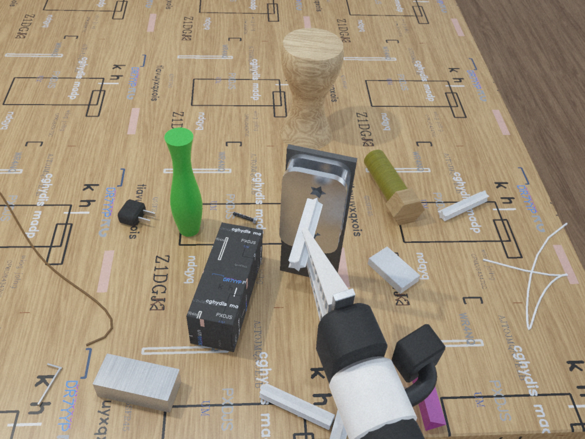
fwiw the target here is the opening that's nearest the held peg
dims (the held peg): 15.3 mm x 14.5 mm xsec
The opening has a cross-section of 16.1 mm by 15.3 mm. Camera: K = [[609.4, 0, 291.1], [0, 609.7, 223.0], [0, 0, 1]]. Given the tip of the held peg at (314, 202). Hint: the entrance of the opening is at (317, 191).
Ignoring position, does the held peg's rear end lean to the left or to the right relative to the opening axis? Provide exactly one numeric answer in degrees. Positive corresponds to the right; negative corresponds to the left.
1
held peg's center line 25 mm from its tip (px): (308, 222)
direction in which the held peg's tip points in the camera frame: [0.23, -0.73, 0.65]
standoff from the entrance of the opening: 14 mm
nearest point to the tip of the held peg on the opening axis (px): (314, 202)
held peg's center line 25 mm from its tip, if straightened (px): (308, 222)
